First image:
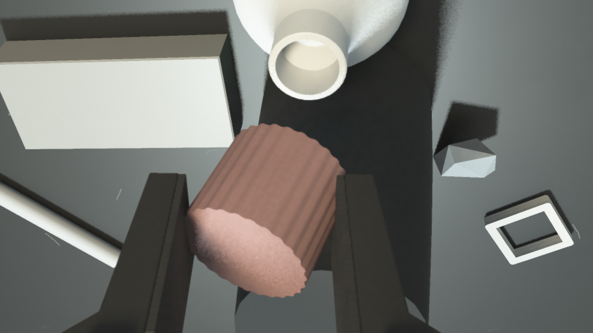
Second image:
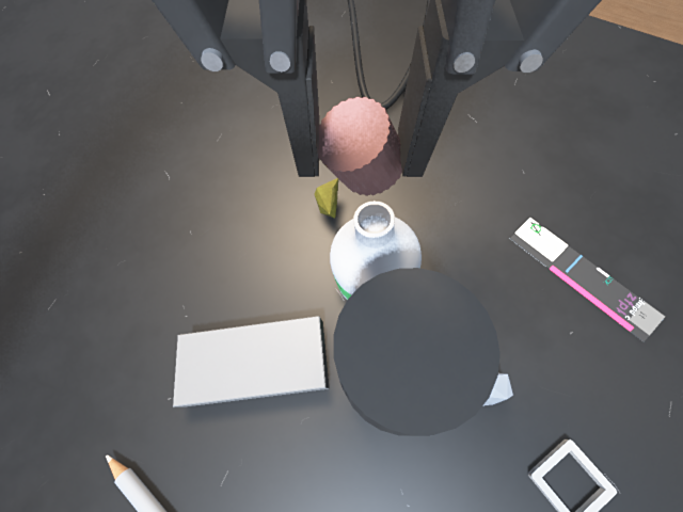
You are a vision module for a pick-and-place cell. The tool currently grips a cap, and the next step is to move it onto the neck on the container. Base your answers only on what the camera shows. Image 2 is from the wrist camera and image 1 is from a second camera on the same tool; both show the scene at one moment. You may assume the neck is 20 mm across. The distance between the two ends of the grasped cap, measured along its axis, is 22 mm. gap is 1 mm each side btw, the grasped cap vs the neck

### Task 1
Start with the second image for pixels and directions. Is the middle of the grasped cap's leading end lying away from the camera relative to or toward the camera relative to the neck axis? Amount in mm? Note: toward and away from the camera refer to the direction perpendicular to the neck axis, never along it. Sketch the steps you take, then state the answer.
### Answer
The second image: leading end at [372, 163], neck at [374, 218]
The first image: leading end at [289, 171], neck at [307, 68]
Let g be the gap along the axis, d the offset away from the second image's camera, and s the offset to the right in the second image
s ≈ -0.1 mm
In the second image it looks 21.0 mm out along the axis: 0.48 g + 0.88 d = 21.0
In the first image it looks 21.2 mm out along the axis: 0.53 g - 0.84 d - 0.08 s = 21.2
Solving: g = 41.7 mm, d = 1.1 mm
Answer: Away, 1.1 mm

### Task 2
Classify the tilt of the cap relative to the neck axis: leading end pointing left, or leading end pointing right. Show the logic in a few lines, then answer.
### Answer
Leading end at [372, 163]
20 mm back along its center line: [353, 137]
If it were straight, that would be at [371, 125]
The difference has a component of 18.3 px left
At about 3.04 px/mm, that's 18.3 / 3.04 = 6.0 mm
Its back end leans asin(6.0 / 20) = 17° that way, so its leading end points right
Answer: Right

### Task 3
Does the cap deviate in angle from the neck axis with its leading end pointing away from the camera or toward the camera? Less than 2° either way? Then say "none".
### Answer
Away

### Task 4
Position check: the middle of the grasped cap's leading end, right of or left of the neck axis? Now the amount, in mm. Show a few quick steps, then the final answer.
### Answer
Leading end at [372, 163], neck at [374, 218]
Gap along the axis ≈ 41.8 mm
Pushed straight on, it lands at [373, 216]
Its miss has a component of 0.1 px left
Scale that way ≈ 2.06 px/mm
Offset = 0.1 / 2.06 = 0.0 mm
Answer: 0.0 mm

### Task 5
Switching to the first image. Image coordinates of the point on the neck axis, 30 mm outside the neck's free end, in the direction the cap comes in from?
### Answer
[295, 140]

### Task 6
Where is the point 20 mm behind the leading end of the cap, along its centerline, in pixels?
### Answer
[246, 246]

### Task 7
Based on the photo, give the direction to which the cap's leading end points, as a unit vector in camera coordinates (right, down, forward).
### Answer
[0.40, -0.70, 0.59]

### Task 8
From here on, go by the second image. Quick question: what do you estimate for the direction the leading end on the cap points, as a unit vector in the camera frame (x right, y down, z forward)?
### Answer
[0.39, 0.20, 0.90]

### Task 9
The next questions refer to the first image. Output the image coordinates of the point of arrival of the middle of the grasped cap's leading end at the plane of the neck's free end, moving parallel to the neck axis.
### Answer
[307, 64]

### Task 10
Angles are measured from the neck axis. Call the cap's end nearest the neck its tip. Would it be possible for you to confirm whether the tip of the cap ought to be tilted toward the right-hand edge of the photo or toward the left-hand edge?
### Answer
It ought to be tilted toward the left-hand edge.

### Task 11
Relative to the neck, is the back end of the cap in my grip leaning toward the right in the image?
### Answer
No
